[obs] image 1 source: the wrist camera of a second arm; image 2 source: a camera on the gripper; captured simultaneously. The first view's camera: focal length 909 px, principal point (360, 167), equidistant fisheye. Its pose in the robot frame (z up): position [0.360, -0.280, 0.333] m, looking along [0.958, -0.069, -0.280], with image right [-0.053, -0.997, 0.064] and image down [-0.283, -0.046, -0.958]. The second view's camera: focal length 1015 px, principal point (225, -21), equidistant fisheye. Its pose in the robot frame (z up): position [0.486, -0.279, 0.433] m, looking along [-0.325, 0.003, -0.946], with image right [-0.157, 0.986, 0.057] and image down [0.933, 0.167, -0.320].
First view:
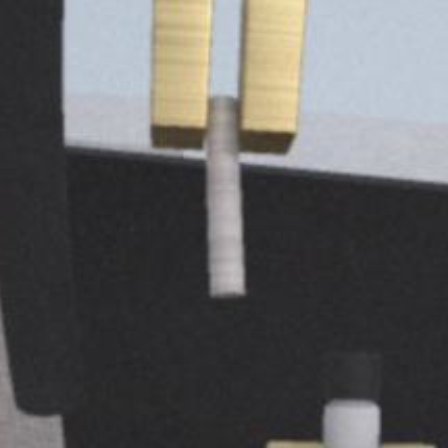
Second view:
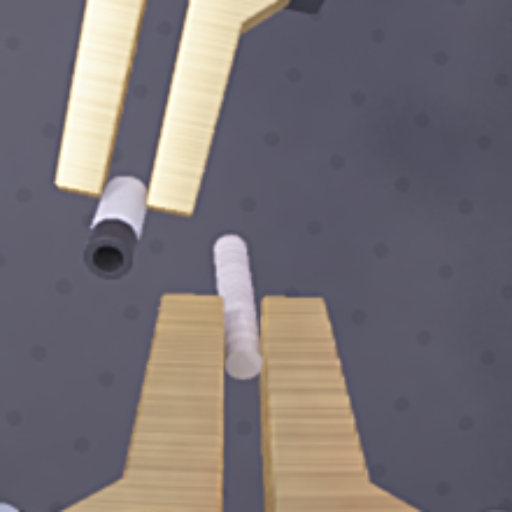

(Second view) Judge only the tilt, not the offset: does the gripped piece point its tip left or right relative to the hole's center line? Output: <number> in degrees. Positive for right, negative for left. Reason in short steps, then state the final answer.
Tip at (230, 249)
20 mm back along its center line: (239, 324)
If it were straight, that would be at (225, 322)
The difference has a component of 14.5 px right
At about 7.59 px/mm, that's 14.5 / 7.59 = 1.9 mm
Its tail end leans asin(1.9 / 20) = 5° that way, so its tip points left
Answer: -5
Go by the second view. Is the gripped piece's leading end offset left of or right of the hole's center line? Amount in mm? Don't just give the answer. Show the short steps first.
Tip at (230, 249), hole at (107, 259)
Gap along the axis ≈ 6.7 mm
Pushed straight in, it lands at (231, 227)
Its miss has a component of 116.3 px right
Scale that way ≈ 6.39 px/mm
Offset = 116.3 / 6.39 = 18.2 mm
Answer: right, 18.2 mm
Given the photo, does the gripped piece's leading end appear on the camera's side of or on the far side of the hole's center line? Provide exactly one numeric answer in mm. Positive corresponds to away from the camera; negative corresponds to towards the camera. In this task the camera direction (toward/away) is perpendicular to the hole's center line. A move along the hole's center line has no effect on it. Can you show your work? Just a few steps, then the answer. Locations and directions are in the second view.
The second view: tip at (230, 249), hole at (107, 259)
The first view: tip at (227, 294), hole at (353, 354)
Let g be the gap along the axis, d the offset away from the second view's camera, and s the offset to the right in the second view
s ≈ 18.2 mm
In the second view it looks -6.5 mm out along the axis: 0.52 g + 0.85 d - 0.09 s = -6.5
In the first view it looks 7.7 mm out along the axis: 1.0 g - 0.09 d = 7.7
Solving: g = 6.8 mm, d = -9.9 mm
Answer: -9.9
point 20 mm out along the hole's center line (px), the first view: (356, 223)
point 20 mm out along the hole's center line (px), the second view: (87, 328)
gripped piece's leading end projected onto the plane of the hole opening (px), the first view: (225, 342)
